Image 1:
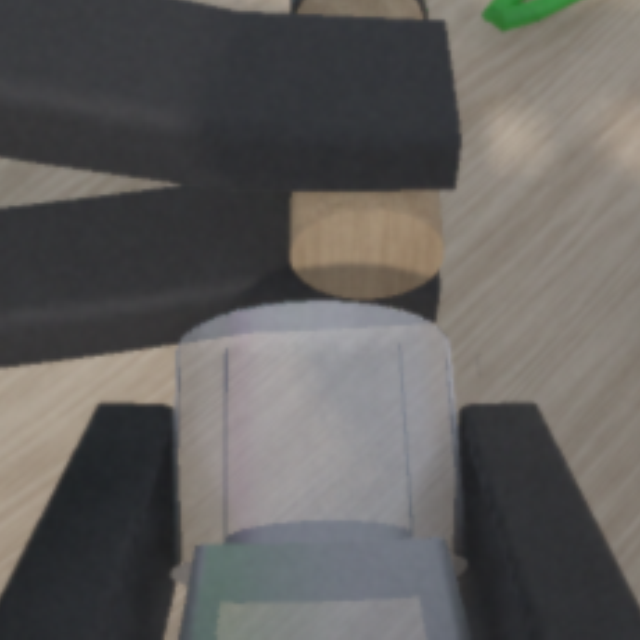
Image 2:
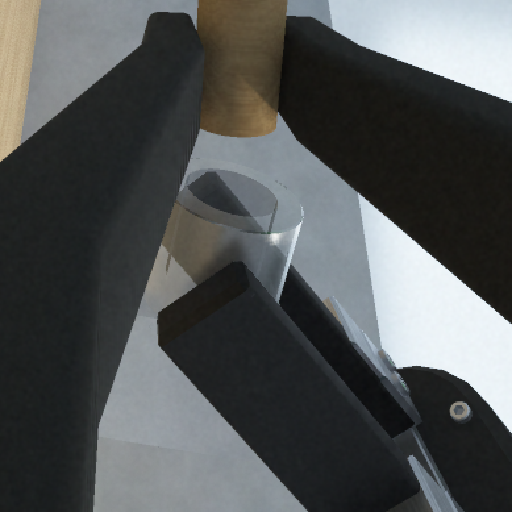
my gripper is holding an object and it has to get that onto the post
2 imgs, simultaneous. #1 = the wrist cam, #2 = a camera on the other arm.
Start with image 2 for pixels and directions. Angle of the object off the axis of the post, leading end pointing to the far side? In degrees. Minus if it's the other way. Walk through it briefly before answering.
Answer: Leading end at (231, 191)
30 mm back along its center line: (199, 318)
If it were straight, that would be at (221, 323)
The difference has a component of 0.1 px to the far side
At about 3.09 px/mm, that's 0.1 / 3.09 = 0.0 mm
Its back end leans asin(0.0 / 30) = 0° that way
Answer: 0
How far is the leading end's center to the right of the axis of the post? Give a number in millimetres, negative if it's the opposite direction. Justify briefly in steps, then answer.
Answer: Leading end at (231, 191), post at (233, 121)
Gap along the axis ≈ 12.4 mm
Pushed straight on, it lands at (235, 132)
Its miss has a component of 3.3 px right
Scale that way ≈ 5.13 px/mm
Offset = 3.3 / 5.13 = 0.6 mm
Answer: 0.6
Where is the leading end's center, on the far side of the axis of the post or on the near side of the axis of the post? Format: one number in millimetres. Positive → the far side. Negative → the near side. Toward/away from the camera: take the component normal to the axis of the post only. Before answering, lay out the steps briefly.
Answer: Image 2: leading end at (231, 191), post at (233, 121)
Image 1: leading end at (312, 355), post at (367, 256)
Let g be the gap along the axis, d the offset away from image 2's camera, and s the offset to the right in image 2
s ≈ 0.6 mm
In image 2 it looks 13.7 mm out along the axis: 0.94 g - 0.34 d = 13.7
In image 1 it looks -6.0 mm across the axis (right is positive): 0.99 d - 0.13 s = -6.0
Solving: g = 12.4 mm, d = -6.0 mm
Answer: -6.0
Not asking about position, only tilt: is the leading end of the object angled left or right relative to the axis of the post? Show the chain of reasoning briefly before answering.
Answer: Leading end at (231, 191)
30 mm back along its center line: (199, 318)
If it were straight, that would be at (221, 323)
The difference has a component of 22.9 px left
At about 4.86 px/mm, that's 22.9 / 4.86 = 4.7 mm
Its back end leans asin(4.7 / 30) = 9° that way, so its leading end points right
Answer: right
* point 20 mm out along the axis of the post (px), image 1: (372, 416)
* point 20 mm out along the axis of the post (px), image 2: (226, 211)
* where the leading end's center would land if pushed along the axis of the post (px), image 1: (313, 259)
